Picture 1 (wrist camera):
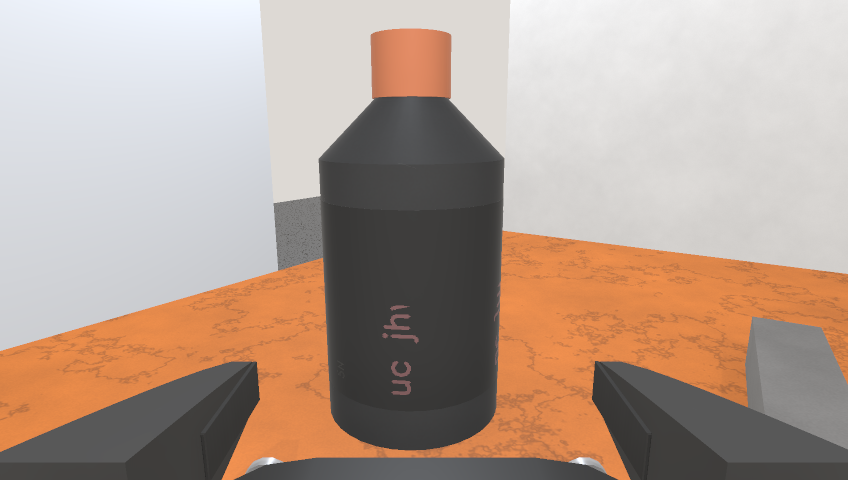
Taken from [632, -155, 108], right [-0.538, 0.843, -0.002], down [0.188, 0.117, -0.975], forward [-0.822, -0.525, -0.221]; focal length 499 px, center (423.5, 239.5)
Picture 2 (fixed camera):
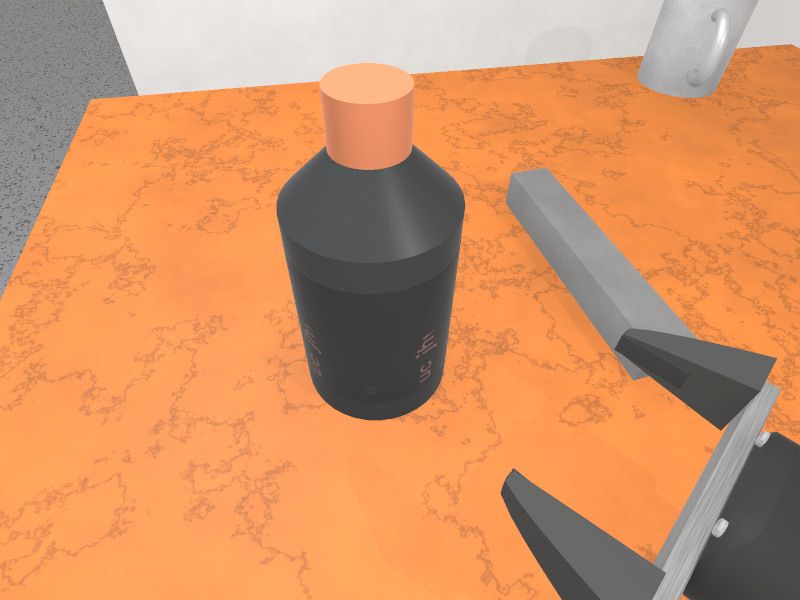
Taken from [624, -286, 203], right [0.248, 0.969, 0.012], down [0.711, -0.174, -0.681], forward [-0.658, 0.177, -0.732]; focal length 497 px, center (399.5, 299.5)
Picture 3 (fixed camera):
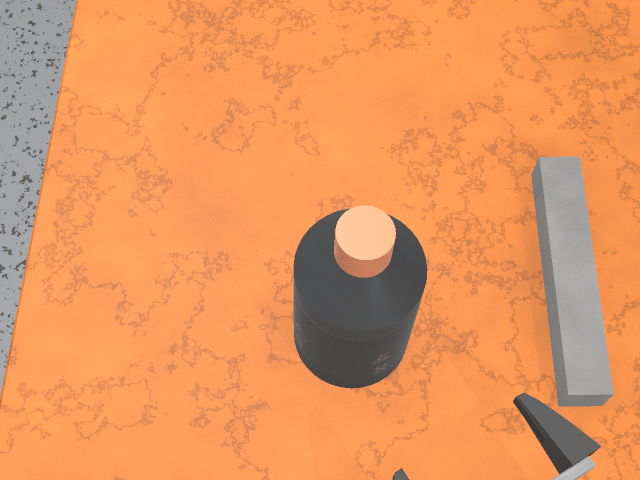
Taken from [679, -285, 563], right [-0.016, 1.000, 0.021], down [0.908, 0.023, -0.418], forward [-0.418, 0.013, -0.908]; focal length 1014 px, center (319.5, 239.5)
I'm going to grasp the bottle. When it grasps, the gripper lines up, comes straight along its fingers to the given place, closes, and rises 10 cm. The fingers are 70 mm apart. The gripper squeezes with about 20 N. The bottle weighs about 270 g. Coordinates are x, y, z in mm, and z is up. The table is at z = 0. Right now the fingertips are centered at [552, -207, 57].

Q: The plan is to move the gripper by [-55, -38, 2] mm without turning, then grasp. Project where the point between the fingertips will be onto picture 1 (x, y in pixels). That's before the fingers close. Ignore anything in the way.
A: [418, 277]

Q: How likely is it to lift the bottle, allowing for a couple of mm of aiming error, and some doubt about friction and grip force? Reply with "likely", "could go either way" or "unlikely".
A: unlikely
